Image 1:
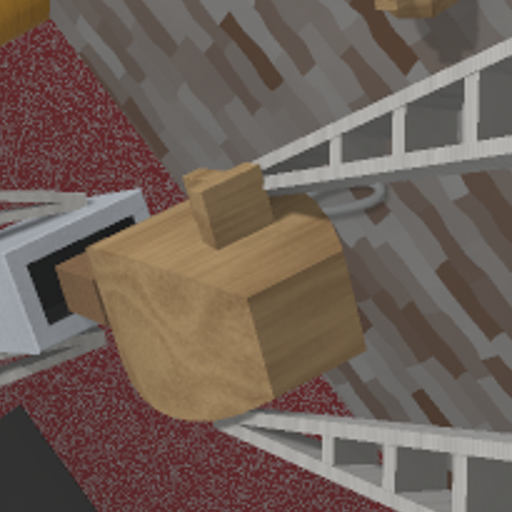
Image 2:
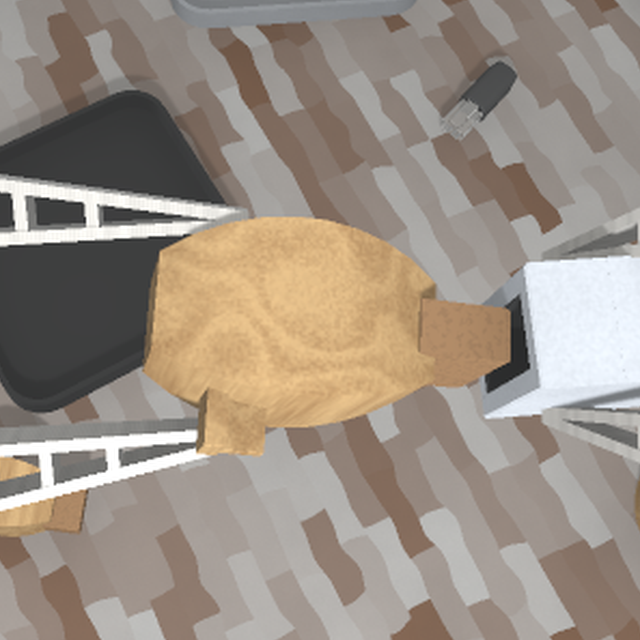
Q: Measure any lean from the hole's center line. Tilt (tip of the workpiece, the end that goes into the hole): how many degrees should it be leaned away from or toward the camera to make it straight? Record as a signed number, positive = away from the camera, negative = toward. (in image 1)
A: -4.7°

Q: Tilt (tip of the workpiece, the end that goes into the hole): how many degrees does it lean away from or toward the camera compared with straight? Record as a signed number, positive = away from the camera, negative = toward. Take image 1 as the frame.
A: 4.7°

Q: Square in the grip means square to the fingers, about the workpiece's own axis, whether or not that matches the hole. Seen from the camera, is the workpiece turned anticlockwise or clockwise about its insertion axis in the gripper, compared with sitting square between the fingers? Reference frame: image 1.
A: Anticlockwise

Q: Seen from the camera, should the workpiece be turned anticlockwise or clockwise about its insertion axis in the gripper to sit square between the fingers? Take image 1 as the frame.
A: Clockwise

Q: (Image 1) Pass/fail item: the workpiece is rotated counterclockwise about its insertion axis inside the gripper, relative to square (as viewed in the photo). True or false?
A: True

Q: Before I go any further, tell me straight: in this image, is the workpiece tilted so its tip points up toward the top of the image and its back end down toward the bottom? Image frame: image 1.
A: Yes

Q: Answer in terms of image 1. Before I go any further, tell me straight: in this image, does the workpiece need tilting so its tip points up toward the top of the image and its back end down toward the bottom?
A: No

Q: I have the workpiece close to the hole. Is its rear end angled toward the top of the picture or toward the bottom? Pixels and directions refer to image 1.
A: Bottom

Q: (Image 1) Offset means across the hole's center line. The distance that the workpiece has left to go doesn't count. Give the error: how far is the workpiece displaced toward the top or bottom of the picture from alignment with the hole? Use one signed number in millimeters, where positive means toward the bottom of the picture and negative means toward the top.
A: -0.7 mm

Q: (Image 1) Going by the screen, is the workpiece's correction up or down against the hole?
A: The correction is down on the screen.

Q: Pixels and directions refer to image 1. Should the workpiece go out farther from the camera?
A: No

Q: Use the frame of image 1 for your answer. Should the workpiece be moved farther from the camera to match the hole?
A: No
